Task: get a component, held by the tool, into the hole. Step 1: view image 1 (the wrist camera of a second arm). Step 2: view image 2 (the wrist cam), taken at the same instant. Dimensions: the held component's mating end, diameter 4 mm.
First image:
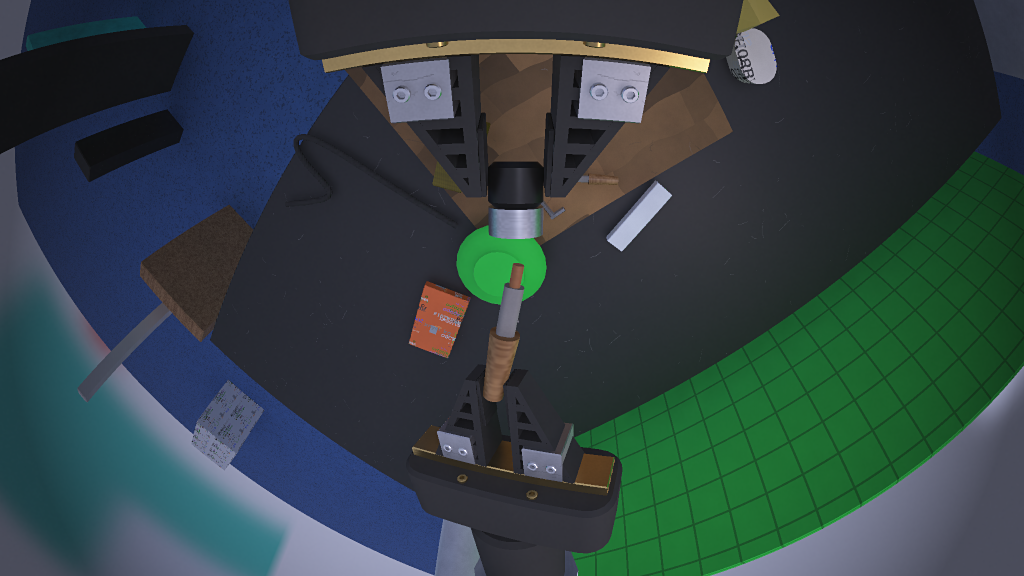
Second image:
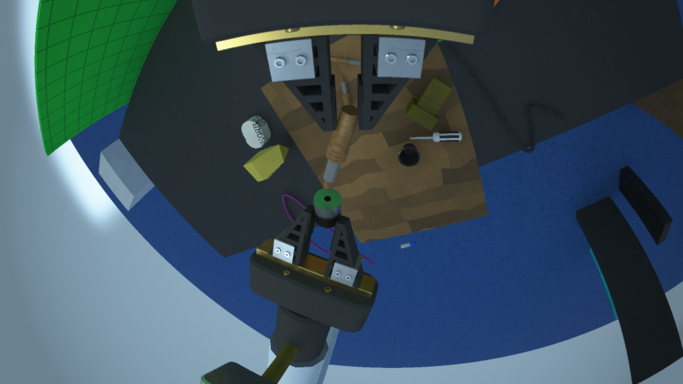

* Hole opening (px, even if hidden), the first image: (515, 233)
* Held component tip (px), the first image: (518, 264)
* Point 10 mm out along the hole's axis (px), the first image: (515, 262)
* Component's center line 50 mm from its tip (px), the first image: (495, 381)
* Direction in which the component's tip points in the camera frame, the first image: [0.18, -0.91, -0.38]
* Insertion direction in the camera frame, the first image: [0.00, -0.94, -0.35]
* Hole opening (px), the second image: (327, 198)
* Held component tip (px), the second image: (326, 186)
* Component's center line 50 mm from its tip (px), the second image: (346, 122)
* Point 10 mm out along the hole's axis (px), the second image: (327, 188)
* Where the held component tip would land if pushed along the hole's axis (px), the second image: (326, 197)
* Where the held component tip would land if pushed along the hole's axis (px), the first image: (518, 233)
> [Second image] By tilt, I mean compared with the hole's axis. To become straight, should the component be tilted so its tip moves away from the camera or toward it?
It should be tilted so its tip moves toward the camera.
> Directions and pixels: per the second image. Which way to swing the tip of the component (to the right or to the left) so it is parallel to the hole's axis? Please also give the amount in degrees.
Right, 10°
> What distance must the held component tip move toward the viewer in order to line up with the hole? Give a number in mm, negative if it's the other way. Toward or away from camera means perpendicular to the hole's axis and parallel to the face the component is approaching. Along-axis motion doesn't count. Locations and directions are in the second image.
0.8
